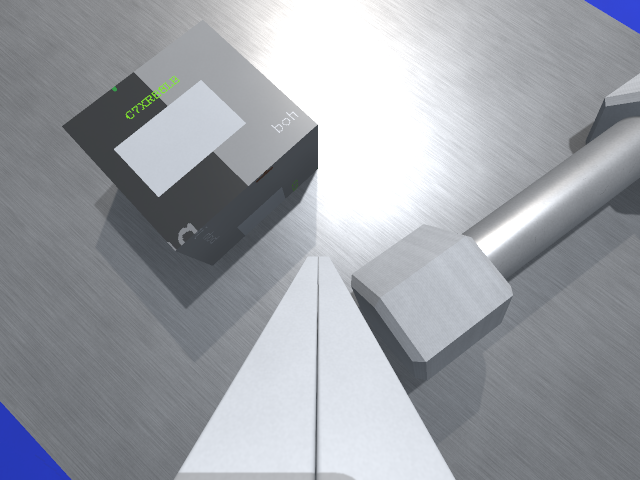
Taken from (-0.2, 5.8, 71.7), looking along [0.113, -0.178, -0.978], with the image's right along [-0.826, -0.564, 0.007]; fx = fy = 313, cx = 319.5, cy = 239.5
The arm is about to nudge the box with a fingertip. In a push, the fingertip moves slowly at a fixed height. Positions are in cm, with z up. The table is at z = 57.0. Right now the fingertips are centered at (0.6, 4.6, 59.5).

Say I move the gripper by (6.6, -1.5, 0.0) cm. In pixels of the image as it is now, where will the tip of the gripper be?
(210, 152)

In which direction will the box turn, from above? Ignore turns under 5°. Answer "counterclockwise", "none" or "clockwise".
none

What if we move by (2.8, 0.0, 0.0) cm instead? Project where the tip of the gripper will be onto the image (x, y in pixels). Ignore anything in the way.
(259, 229)
